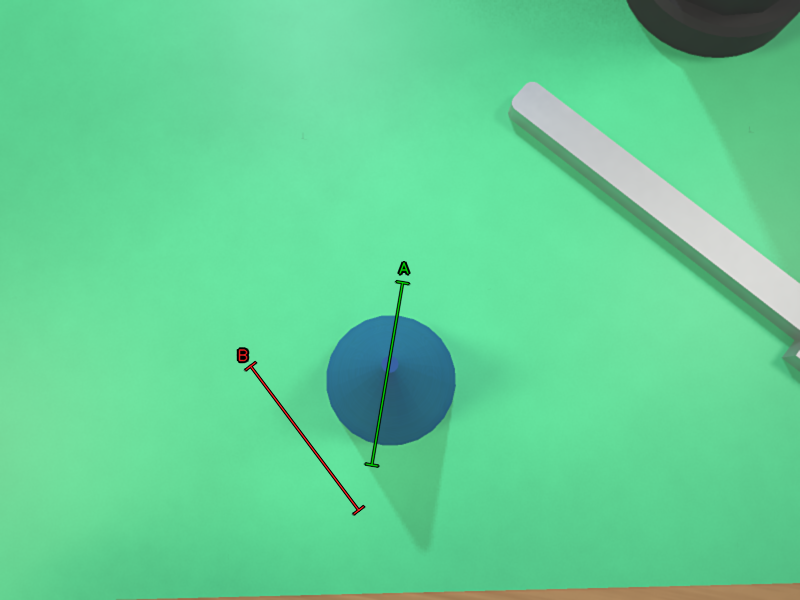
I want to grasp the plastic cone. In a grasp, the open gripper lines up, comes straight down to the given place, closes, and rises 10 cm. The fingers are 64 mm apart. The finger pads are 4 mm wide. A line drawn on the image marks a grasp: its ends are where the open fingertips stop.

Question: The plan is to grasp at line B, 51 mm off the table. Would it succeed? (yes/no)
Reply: no

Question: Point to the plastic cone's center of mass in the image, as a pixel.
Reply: (390, 375)
